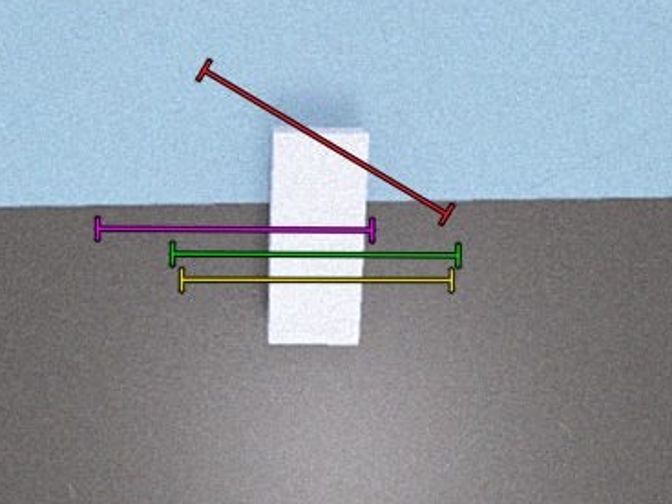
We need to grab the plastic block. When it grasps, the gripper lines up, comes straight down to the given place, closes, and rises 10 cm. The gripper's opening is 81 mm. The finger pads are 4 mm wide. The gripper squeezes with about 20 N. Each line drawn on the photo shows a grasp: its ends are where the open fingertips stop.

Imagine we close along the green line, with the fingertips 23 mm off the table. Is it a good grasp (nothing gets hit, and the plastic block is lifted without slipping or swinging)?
No.
